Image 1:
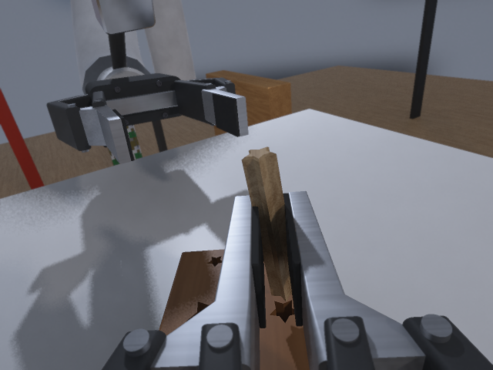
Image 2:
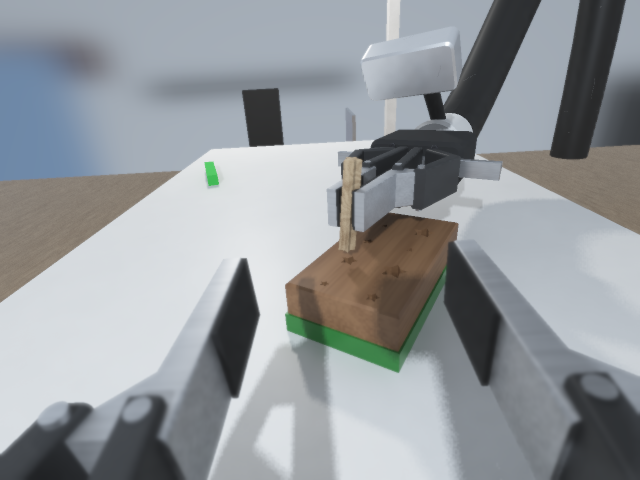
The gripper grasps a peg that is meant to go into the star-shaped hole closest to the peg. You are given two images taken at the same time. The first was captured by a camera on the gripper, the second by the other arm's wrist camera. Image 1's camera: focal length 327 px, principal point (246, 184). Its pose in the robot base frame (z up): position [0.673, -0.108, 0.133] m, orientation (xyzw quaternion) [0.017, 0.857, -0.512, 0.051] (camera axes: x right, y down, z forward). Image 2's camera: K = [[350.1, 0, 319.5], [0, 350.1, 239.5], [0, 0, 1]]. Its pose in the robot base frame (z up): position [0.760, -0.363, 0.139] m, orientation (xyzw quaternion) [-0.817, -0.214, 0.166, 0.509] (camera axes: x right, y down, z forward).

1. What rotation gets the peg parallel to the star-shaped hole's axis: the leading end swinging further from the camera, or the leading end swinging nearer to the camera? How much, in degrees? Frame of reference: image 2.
2.1 degrees nearer
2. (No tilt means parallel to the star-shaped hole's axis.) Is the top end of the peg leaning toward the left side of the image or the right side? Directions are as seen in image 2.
Right side
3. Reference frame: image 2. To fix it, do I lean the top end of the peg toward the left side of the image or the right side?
Left side
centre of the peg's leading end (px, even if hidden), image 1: (285, 291)
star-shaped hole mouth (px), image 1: (283, 310)
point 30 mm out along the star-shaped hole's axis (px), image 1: (279, 246)
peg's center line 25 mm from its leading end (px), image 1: (274, 237)
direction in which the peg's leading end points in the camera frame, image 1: [0.19, 0.86, 0.47]
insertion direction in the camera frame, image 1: [0.10, 0.88, 0.47]
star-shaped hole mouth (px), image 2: (348, 260)
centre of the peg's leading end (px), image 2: (346, 249)
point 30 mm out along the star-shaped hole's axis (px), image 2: (348, 215)
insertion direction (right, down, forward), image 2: [0.05, 0.90, 0.43]
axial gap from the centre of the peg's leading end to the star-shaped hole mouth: 8.2 mm
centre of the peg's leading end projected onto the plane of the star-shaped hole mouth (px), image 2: (346, 260)
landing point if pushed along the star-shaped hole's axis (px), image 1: (286, 307)
